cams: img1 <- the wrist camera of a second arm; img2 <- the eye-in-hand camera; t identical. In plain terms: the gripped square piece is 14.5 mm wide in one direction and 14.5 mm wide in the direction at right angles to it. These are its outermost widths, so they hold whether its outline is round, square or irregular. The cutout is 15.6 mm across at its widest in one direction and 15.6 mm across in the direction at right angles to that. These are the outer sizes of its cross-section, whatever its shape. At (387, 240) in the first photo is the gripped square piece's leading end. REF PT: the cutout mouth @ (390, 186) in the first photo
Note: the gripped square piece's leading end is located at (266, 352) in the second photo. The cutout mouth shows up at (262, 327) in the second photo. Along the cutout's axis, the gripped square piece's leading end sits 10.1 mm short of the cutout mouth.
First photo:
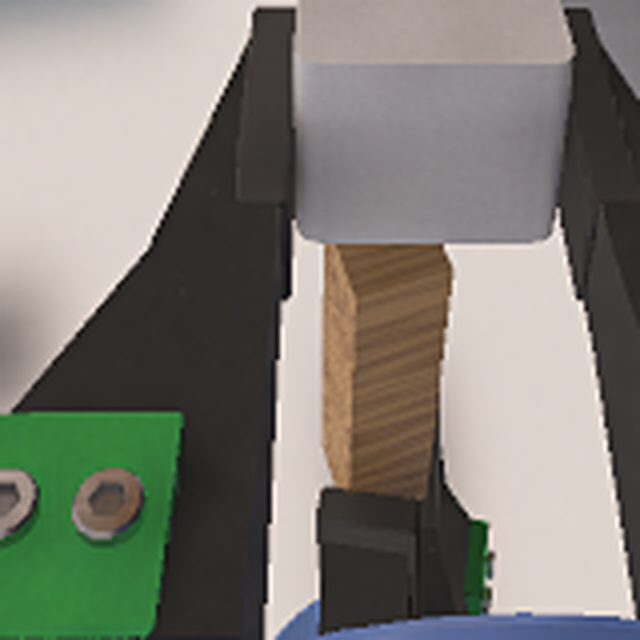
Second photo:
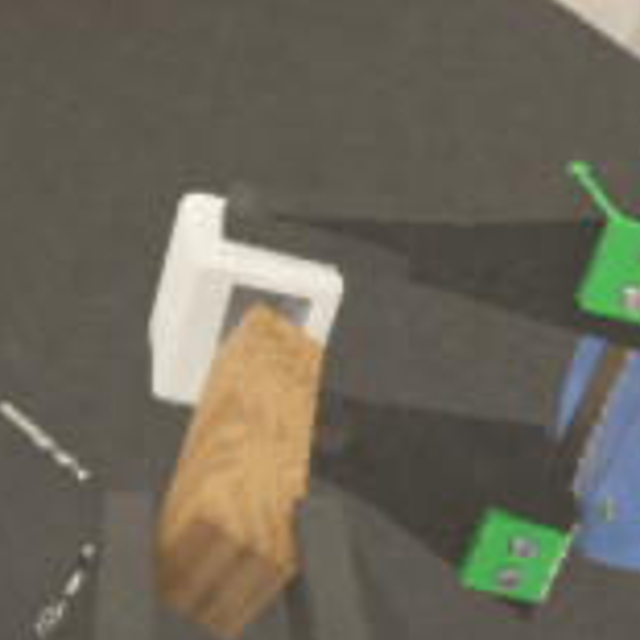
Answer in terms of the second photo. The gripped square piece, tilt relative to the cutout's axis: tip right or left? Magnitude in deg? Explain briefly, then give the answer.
Tip at (266, 352)
50 mm back along its center line: (232, 501)
If it were straight, that would be at (299, 518)
The difference has a component of 61.5 px left
At about 7.04 px/mm, that's 61.5 / 7.04 = 8.7 mm
Its back end leans asin(8.7 / 50) = 10° that way, so its tip points right
Answer: 10° right
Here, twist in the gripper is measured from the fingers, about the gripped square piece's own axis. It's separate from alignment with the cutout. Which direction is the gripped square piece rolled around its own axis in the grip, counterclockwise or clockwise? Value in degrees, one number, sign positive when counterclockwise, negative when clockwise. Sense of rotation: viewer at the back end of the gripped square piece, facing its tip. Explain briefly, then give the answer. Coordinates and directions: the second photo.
Across its tip, its midline runs from (233, 330) to (299, 373)
Square in the fingers, that would run from (226, 348) to (306, 356)
So it's rolled about 30° clockwise
Answer: -30
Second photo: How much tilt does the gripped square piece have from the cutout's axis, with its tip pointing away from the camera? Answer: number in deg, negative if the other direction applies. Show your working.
Tip at (266, 352)
50 mm back along its center line: (232, 501)
If it were straight, that would be at (299, 518)
The difference has a component of 25.1 px toward the camera
At about 5.73 px/mm, that's 25.1 / 5.73 = 4.4 mm
Its back end leans asin(4.4 / 50) = 5° that way, so its tip points away from the camera
Answer: 5
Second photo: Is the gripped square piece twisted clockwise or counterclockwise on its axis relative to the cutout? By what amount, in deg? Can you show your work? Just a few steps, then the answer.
Across its tip, its midline runs from (233, 330) to (299, 373)
Matched to the cutout, that would run from (228, 341) to (305, 363)
So it's rolled about 19° clockwise
Answer: 19° clockwise
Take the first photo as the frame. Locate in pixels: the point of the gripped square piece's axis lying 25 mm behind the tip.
(381, 337)
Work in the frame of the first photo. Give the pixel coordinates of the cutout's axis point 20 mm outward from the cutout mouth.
(386, 293)
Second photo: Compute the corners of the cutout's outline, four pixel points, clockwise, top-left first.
(232, 282), (314, 299), (291, 370), (212, 355)
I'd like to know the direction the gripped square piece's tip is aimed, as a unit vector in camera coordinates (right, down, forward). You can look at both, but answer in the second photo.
[0.16, -0.42, 0.89]
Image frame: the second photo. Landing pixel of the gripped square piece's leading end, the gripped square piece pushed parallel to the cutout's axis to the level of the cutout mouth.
(261, 326)
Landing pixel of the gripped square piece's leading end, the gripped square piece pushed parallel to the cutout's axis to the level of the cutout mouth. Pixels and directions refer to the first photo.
(389, 185)
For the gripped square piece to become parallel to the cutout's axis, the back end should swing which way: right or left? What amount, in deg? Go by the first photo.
1° right
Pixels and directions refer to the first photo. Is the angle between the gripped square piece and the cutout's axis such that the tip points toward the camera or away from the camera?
toward
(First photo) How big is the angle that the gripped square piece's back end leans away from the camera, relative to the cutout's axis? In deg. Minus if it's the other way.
11
